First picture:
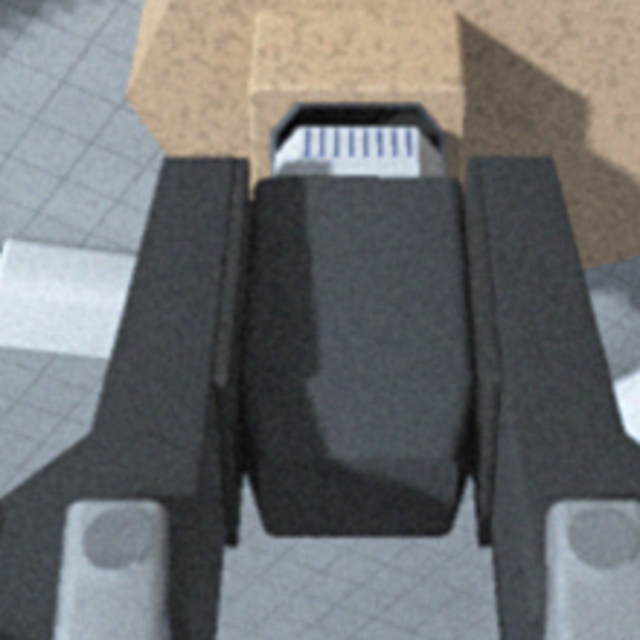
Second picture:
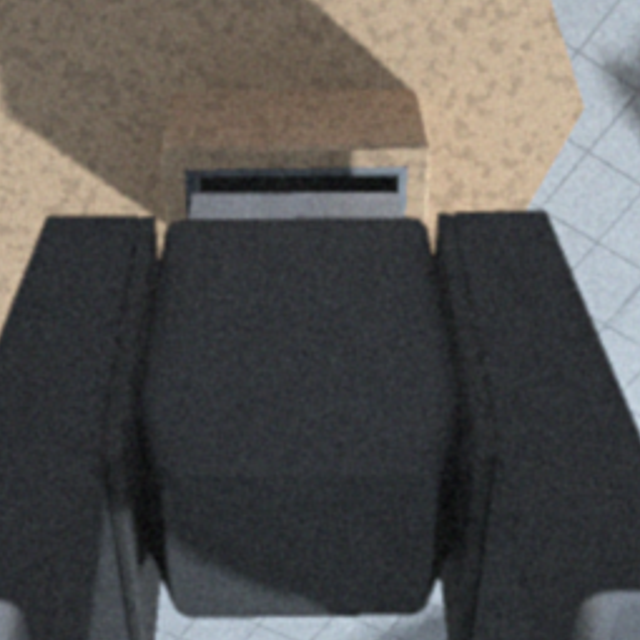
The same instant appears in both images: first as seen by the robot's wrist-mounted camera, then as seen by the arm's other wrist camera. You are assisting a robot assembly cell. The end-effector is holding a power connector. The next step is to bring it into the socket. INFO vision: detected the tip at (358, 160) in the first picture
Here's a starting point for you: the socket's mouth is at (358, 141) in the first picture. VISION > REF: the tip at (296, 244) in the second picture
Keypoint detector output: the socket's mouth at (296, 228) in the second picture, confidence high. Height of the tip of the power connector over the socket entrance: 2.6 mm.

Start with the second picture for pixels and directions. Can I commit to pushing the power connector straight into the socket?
Yes. It's lined up and straight, so slide it straight in.
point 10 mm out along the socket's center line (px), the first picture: (357, 217)
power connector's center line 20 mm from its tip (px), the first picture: (358, 327)
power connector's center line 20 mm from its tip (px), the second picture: (298, 386)
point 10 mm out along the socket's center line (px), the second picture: (297, 290)
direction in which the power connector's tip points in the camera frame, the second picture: [-0.01, -0.56, 0.83]
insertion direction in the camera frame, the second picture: [-0.01, -0.56, 0.83]
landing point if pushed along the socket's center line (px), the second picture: (296, 229)
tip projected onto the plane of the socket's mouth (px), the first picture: (358, 141)
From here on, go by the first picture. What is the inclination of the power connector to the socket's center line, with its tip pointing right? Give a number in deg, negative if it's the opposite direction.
0
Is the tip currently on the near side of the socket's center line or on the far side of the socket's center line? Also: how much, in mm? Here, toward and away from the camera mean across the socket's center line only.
0.0 mm
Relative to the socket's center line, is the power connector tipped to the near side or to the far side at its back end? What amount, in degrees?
0°
